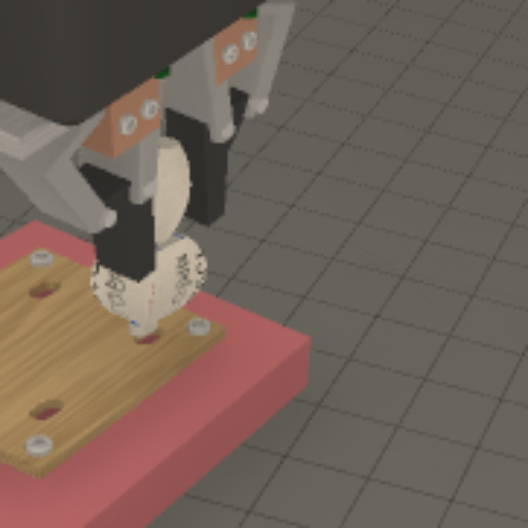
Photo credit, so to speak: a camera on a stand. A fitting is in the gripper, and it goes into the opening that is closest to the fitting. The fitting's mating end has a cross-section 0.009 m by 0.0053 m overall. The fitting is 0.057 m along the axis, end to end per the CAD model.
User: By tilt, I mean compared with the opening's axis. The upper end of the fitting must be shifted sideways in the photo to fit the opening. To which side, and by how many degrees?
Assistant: Left, 4°

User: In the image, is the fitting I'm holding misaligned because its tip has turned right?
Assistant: No

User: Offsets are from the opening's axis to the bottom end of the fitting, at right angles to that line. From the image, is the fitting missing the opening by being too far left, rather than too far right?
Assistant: Yes

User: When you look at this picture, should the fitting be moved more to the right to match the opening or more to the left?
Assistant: right

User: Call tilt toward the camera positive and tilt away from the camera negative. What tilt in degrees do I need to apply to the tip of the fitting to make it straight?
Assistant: -7°

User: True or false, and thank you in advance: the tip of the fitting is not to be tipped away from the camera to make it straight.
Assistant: False
